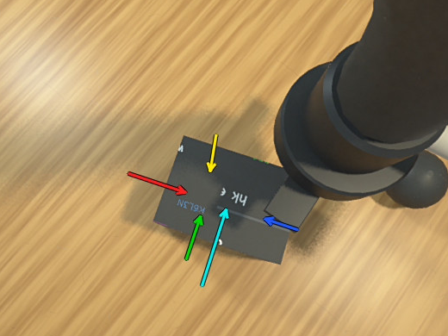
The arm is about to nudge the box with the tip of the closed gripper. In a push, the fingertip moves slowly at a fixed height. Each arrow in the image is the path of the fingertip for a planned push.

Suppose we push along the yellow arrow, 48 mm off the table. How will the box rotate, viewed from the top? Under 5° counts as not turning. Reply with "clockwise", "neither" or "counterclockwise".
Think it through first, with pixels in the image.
The push goes from (216, 135) to (210, 170).
In the image, it goes mostly down.
The center of mass is at (227, 203).
The push's line passes left of the center of mass.
Pushing down, left of the center of mass, turns it counterclockwise.
Answer: counterclockwise
